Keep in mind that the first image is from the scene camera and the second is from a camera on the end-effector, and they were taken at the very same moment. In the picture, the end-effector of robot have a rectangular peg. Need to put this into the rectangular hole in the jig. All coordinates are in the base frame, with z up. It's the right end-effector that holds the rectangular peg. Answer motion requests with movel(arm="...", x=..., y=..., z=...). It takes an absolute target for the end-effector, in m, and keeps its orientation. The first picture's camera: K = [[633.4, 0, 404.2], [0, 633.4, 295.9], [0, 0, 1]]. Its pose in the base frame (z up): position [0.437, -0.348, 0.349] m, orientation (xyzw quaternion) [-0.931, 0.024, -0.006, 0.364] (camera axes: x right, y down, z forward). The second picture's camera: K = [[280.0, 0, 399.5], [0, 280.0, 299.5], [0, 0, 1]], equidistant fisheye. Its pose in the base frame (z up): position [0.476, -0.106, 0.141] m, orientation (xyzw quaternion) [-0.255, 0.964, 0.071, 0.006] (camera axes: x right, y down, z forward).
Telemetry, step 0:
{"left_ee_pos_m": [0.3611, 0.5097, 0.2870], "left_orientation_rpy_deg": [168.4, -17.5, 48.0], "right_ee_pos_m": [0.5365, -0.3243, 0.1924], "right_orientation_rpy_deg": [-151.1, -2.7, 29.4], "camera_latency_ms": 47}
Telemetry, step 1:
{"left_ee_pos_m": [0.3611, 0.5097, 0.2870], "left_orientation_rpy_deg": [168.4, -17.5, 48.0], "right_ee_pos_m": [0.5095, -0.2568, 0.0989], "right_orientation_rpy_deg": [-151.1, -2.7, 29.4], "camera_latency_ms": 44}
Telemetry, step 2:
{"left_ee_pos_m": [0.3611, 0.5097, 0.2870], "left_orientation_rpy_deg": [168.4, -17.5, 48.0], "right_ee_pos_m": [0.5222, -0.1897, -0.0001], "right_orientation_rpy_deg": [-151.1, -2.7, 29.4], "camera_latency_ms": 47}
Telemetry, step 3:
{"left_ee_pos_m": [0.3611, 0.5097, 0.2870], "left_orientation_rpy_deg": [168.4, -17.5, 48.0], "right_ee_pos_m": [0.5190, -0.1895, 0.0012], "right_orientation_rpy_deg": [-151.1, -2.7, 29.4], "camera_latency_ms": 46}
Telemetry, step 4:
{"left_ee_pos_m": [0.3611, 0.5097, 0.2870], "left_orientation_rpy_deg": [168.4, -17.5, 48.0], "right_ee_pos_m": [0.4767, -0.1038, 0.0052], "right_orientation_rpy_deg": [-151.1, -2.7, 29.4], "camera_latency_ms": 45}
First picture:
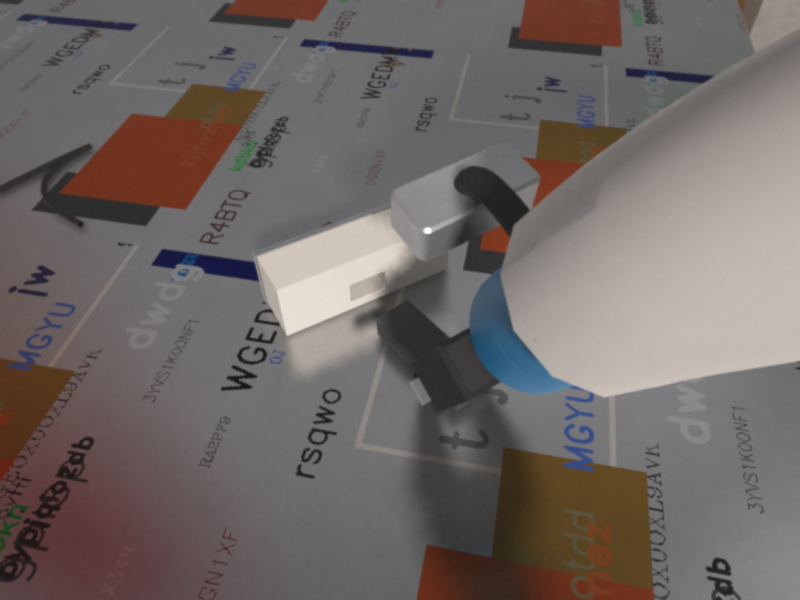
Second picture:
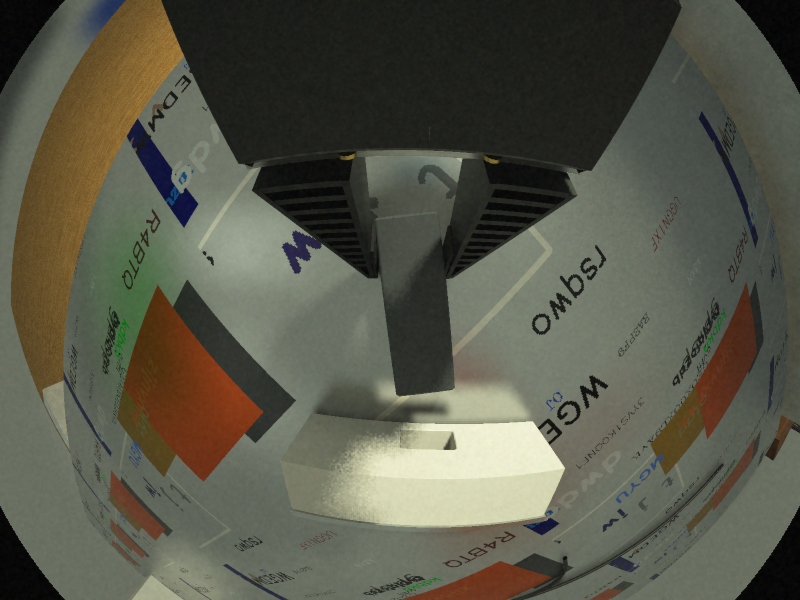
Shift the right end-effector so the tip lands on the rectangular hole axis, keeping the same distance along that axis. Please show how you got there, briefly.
Now at [0.4767, -0.1038, 0.0052]
Move by [-0.0032, -0.0016, 0.0065]
x: 0.4767 - 0.0032 = 0.4735
y: -0.1038 - 0.0016 = -0.1054
z: 0.0052 + 0.0065 = 0.0117
Answer: movel(arm="right", x=0.4735, y=-0.1054, z=0.0117)
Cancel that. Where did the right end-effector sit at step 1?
[0.5095, -0.2568, 0.0989]
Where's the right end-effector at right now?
[0.4767, -0.1038, 0.0052]
